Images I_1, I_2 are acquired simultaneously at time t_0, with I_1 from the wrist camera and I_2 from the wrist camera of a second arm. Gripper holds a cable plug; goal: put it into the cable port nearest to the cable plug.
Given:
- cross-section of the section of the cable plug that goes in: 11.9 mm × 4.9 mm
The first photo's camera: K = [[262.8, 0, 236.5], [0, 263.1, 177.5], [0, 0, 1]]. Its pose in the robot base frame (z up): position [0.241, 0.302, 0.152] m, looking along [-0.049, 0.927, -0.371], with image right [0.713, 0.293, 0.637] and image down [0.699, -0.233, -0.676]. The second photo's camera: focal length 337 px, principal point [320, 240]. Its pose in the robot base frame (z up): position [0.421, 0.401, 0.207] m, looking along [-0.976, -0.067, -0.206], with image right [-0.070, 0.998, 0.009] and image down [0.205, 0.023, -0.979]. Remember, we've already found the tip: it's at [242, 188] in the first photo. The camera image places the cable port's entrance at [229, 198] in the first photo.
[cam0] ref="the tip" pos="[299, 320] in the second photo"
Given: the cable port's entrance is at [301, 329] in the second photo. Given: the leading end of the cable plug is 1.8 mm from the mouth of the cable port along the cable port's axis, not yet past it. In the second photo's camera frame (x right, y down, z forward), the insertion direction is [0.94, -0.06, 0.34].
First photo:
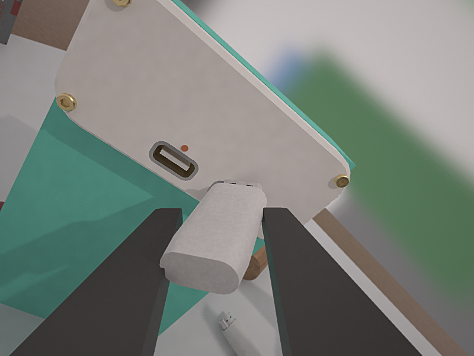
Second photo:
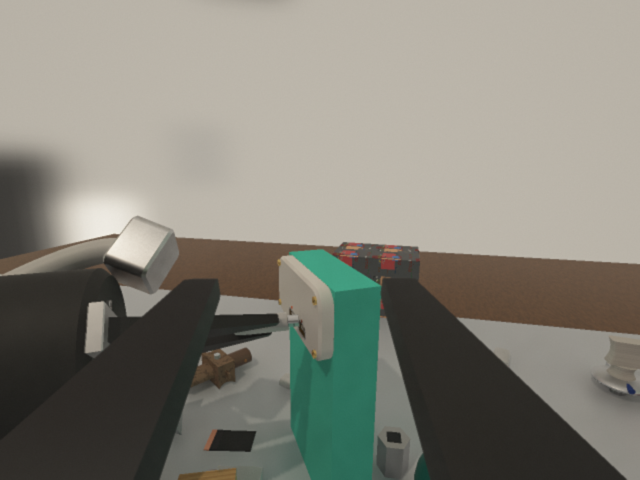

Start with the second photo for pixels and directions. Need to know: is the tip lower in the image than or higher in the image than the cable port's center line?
higher
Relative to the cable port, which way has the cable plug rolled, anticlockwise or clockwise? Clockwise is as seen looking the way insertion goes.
anticlockwise
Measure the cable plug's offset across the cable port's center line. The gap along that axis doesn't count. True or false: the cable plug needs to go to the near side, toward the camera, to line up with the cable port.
False
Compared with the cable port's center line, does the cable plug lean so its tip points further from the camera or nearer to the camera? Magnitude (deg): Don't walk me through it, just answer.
17° nearer
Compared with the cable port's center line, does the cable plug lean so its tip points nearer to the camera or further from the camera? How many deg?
17° nearer
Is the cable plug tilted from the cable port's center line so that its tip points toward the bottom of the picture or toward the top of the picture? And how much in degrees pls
3° down
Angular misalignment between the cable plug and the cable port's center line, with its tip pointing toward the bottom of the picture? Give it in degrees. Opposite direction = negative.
3
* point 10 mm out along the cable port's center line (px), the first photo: [229, 217]
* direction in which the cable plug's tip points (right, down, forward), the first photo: [0.24, -0.38, 0.89]
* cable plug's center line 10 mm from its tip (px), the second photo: [281, 322]
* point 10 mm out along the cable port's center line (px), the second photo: [285, 332]
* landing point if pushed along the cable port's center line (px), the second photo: [302, 319]
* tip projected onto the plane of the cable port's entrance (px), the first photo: [242, 185]
